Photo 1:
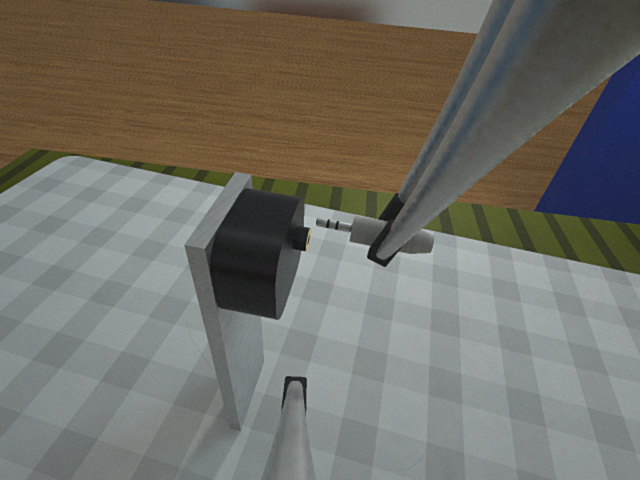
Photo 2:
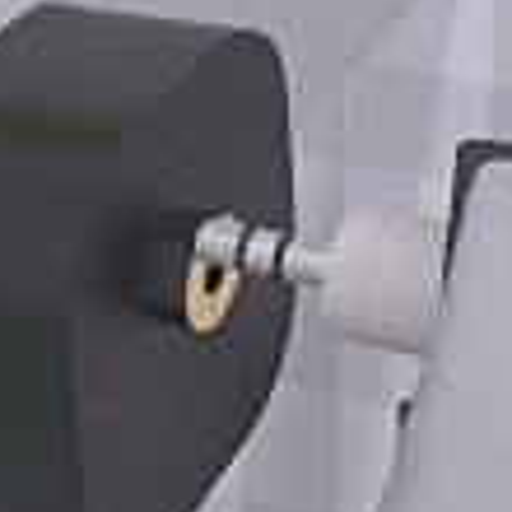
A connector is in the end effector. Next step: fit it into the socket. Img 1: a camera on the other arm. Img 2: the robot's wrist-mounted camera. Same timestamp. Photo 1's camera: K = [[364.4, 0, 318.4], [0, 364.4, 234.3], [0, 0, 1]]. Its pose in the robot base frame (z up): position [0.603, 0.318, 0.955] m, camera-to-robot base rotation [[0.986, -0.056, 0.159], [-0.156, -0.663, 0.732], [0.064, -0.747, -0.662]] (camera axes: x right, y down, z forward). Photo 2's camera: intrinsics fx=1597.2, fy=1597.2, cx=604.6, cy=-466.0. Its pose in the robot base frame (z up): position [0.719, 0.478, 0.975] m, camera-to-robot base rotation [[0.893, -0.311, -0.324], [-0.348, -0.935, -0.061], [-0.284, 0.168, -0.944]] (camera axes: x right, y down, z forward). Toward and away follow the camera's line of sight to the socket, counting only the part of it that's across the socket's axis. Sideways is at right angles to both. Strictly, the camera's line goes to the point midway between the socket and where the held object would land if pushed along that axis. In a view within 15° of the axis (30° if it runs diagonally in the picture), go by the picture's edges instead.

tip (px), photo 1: (316, 221)
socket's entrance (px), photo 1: (308, 239)
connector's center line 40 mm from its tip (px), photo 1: (420, 242)
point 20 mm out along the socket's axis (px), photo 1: (360, 248)
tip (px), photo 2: (201, 239)
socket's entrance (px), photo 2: (214, 273)
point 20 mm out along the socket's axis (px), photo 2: (421, 309)
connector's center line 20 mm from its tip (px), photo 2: (415, 284)
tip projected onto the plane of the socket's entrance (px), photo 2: (184, 236)
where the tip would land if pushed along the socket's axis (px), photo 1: (312, 220)
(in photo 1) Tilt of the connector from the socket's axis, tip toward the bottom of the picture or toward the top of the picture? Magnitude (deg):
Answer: up, 1.3 degrees
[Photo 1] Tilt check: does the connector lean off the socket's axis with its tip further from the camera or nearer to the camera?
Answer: further
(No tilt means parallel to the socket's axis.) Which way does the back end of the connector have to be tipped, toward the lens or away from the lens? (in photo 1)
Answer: Away from the lens
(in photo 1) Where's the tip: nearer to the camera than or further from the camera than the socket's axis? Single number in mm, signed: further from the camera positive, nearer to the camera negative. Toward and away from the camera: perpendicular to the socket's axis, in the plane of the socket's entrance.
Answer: 2.0
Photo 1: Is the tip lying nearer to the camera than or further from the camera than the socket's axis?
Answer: further
